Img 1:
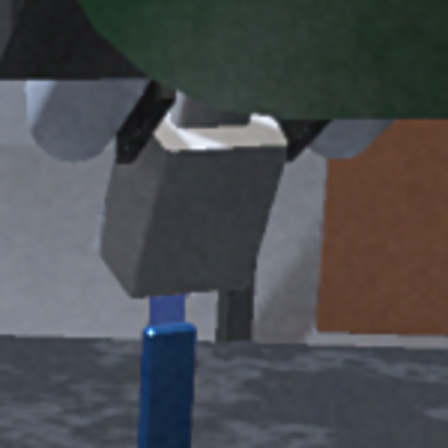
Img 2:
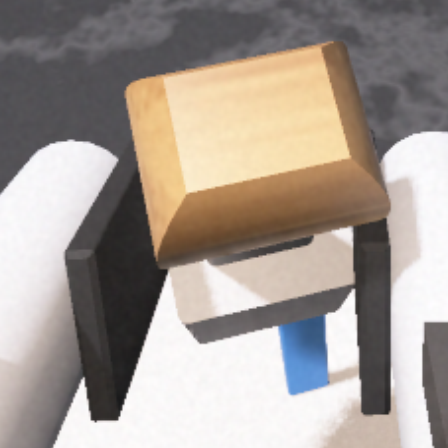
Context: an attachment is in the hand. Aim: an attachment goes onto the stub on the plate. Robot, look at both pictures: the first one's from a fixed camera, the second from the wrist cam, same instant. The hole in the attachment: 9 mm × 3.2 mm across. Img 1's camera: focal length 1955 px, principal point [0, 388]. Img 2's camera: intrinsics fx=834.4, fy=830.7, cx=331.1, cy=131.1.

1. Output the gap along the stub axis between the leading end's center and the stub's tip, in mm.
12
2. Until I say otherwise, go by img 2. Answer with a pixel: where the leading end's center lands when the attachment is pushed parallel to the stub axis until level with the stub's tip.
[266, 319]
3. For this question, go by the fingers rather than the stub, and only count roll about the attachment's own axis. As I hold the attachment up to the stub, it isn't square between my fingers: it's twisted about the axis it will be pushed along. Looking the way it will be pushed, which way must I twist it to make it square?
Clockwise
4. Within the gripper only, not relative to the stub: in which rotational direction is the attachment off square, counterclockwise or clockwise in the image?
Counterclockwise
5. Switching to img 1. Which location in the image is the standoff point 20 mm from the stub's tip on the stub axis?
[176, 194]
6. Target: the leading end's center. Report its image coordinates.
[170, 267]
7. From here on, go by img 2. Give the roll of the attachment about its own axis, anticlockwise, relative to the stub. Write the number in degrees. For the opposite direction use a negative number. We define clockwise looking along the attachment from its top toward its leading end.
-1
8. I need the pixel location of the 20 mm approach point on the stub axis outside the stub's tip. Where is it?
[285, 163]
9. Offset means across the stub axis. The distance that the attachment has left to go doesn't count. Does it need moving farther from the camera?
Yes.
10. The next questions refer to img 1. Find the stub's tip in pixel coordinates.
[169, 324]
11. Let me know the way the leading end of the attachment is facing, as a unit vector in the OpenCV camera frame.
[-0.16, 0.79, 0.59]
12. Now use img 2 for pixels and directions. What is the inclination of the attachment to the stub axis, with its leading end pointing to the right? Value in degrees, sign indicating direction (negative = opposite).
-2
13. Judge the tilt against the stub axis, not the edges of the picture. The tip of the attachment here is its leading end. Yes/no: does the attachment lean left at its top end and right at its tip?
no
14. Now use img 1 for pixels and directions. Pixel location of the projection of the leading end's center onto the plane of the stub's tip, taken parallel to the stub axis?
[166, 349]
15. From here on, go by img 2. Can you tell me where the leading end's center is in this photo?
[259, 277]
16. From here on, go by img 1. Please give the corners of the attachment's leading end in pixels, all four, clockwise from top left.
[91, 246], [209, 237], [251, 289], [129, 300]
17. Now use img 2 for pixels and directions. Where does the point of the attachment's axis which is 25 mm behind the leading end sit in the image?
[258, 237]
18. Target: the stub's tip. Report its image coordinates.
[293, 242]
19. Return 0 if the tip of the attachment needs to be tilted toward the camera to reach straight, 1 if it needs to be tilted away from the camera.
0
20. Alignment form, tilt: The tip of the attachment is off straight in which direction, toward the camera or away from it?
The tip is off straight by 21° away from the camera.
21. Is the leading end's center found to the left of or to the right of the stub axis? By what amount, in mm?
5 mm left
